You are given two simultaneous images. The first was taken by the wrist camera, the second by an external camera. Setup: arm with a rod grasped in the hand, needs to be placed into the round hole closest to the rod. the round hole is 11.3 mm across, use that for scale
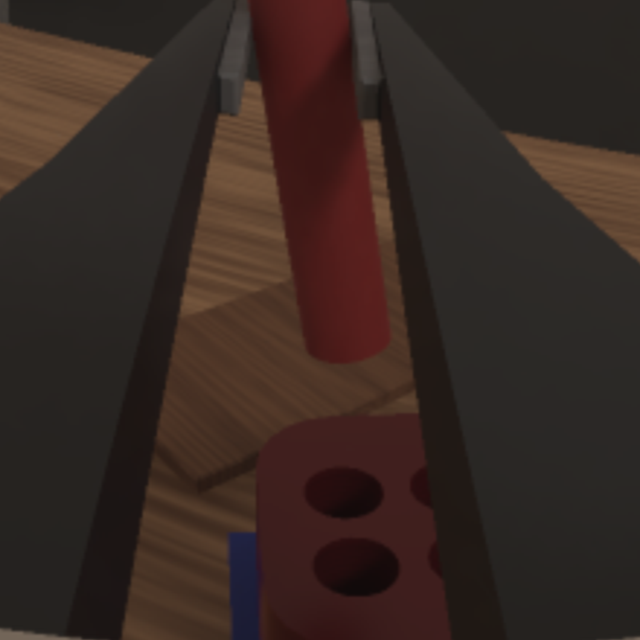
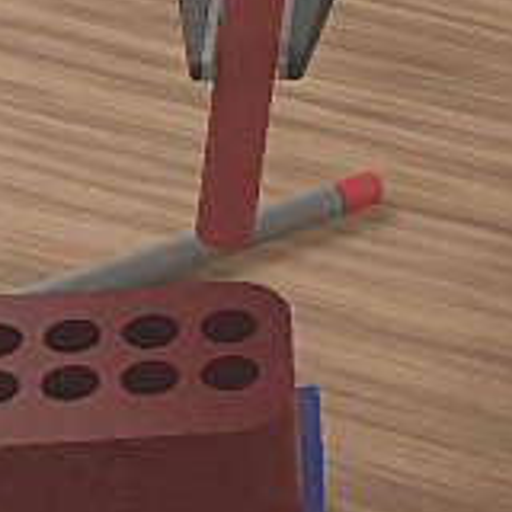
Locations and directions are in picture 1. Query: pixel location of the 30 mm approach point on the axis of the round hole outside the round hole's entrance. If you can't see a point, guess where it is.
[353, 321]

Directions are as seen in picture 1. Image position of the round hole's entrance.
[343, 492]

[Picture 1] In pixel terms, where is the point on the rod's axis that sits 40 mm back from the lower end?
[301, 34]

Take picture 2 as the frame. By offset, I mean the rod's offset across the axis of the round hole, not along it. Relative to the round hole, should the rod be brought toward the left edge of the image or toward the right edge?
It should be brought toward the left edge.

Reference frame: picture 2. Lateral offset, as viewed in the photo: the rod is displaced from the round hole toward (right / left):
Right

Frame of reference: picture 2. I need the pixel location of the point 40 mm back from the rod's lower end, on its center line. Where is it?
[247, 53]

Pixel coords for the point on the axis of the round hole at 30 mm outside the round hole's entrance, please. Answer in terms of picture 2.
[218, 242]

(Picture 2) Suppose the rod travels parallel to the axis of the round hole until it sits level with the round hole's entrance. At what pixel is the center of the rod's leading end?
[235, 361]

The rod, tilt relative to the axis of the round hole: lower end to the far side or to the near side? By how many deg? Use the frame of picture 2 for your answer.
Far side, 3°

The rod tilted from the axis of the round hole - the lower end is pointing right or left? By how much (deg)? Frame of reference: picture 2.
Left, 10°

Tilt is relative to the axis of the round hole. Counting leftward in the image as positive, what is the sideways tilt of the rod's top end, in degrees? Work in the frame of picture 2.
-10°

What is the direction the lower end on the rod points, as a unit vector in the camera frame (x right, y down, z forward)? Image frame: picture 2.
[-0.12, 0.80, 0.59]

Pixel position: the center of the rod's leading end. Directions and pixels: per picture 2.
[224, 232]

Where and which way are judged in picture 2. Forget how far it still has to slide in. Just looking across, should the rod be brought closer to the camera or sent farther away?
closer

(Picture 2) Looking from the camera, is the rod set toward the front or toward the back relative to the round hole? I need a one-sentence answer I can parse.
It is set toward the back.

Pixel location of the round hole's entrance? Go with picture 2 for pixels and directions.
[229, 372]

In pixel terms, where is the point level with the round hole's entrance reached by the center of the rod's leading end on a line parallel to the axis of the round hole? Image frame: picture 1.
[339, 509]

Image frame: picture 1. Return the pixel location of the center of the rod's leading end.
[347, 339]

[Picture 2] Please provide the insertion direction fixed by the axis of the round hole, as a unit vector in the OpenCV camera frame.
[0.05, 0.83, 0.56]

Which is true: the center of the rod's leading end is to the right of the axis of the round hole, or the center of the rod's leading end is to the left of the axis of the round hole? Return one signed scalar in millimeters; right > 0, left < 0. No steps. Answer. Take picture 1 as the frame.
-0.5

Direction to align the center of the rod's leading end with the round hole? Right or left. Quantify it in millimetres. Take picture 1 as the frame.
Right, 0.5 mm

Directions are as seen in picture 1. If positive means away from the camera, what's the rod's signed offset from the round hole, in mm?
-3.7 mm
